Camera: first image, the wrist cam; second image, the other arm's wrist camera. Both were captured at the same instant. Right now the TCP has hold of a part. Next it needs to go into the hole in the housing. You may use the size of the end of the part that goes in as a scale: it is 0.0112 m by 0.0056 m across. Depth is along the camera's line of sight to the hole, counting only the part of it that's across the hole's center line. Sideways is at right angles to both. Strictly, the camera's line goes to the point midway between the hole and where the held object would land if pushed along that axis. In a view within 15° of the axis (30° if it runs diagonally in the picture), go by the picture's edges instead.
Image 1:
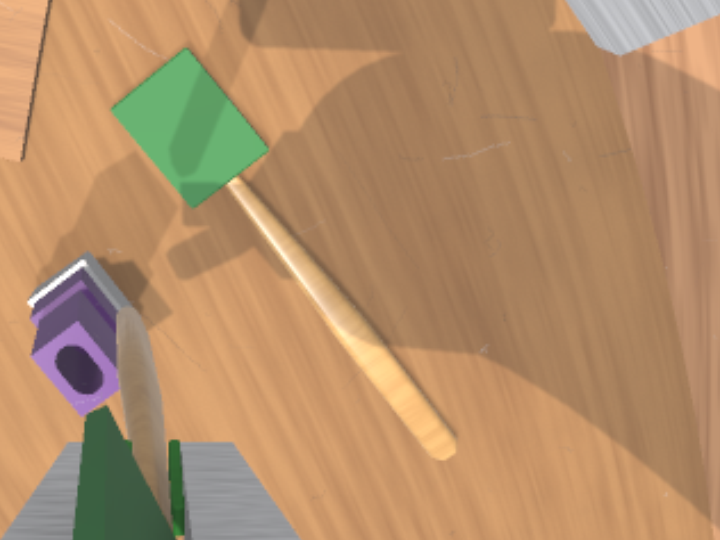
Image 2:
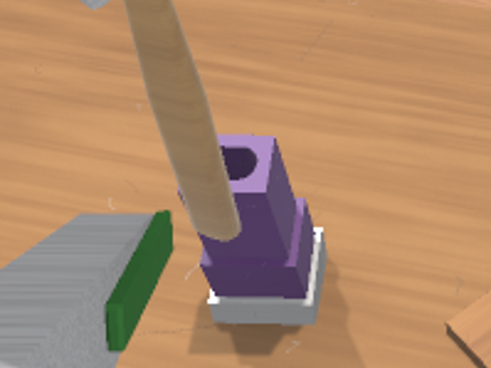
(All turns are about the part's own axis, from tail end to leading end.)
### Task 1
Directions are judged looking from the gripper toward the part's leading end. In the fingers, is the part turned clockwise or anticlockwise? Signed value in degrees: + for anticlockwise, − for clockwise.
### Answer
25
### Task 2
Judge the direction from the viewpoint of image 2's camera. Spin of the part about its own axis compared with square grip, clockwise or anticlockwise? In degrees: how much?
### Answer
Anticlockwise, 25°
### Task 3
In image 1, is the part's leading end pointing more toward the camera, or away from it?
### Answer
Away
